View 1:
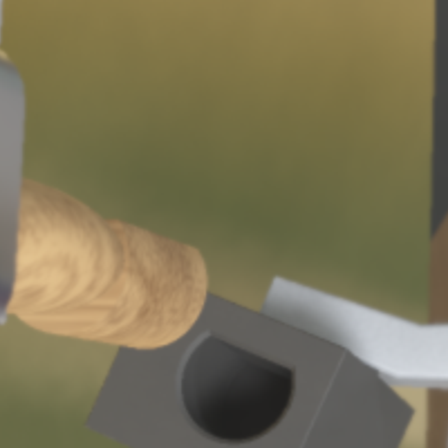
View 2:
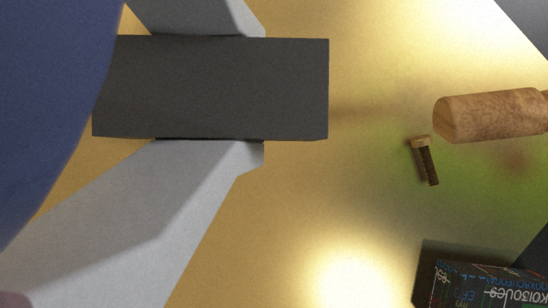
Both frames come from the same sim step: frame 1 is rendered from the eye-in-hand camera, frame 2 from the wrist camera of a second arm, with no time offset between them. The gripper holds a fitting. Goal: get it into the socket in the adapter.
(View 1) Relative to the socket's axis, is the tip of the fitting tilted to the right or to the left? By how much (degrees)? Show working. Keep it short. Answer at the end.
Tip at [149, 286]
30 mm back along its center line: [45, 257]
If it were straight, that would be at [56, 222]
The difference has a component of 11.8 px to the left
At about 9.04 px/mm, that's 11.8 / 9.04 = 1.3 mm
Its rear end leans asin(1.3 / 30) = 2° that way, so its tip points to the right
So: 2° right
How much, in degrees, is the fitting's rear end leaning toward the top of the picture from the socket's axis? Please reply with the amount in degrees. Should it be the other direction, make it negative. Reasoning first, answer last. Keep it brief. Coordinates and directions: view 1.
Tip at [149, 286]
30 mm back along its center line: [45, 257]
If it were straight, that would be at [56, 222]
The difference has a component of 33.1 px toward the bottom of the picture
At about 9.44 px/mm, that's 33.1 / 9.44 = 3.5 mm
Its rear end leans asin(3.5 / 30) = 7° that way, so its tip points toward the top of the picture
So: -7
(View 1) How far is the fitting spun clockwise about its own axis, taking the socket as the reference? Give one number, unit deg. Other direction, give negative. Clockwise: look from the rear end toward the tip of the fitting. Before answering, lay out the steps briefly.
Across its tip, its midline runs from [146, 333] to [151, 238]
Matched to the socket, that would run from [131, 329] to [166, 241]
So it's rolled about 20° anticlockwise
So: -20
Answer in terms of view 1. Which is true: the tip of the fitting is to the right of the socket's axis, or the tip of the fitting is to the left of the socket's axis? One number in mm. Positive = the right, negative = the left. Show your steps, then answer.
Tip at [149, 286], socket at [234, 382]
Gap along the axis ≈ 35.5 mm
Pushed straight in, it lands at [229, 341]
Its miss has a component of 5.1 px to the left
Scale that way ≈ 6.89 px/mm
Offset = 5.1 / 6.89 = 0.7 mm
So: -0.7
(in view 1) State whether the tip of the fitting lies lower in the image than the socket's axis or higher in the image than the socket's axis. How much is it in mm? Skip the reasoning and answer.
6.0 mm higher
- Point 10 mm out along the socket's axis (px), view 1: [214, 370]
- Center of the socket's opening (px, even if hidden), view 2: [321, 102]
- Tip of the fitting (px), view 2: [442, 123]
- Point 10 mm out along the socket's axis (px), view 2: [357, 103]
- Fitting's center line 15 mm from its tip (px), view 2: [493, 117]
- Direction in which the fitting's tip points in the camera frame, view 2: [-0.99, 0.11, -0.02]
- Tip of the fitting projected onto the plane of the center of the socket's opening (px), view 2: [319, 121]
